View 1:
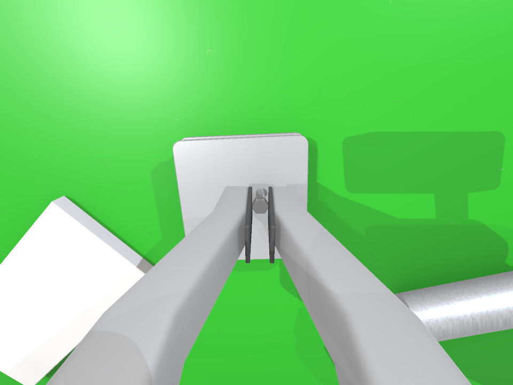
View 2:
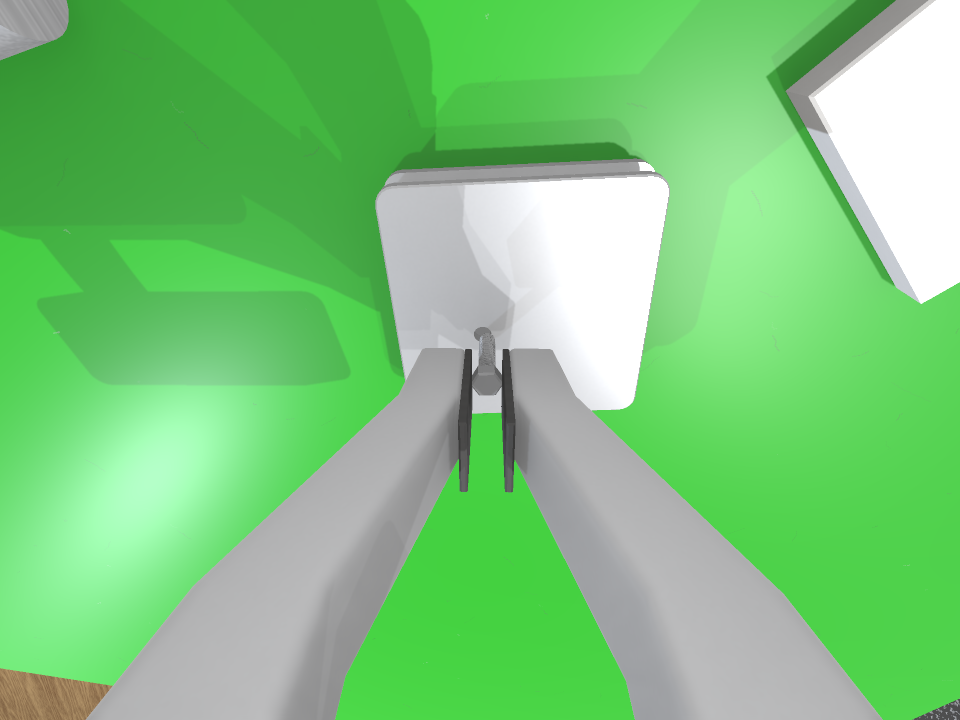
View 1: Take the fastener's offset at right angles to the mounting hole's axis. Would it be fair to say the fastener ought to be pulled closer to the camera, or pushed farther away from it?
pushed

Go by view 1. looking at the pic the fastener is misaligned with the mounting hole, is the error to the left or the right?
to the left
